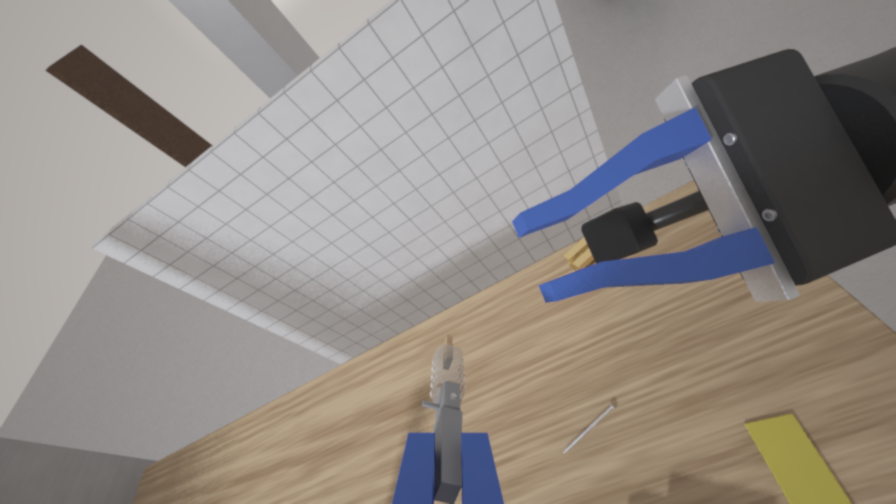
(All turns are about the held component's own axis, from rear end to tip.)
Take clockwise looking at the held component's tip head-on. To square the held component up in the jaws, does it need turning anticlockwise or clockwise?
Clockwise
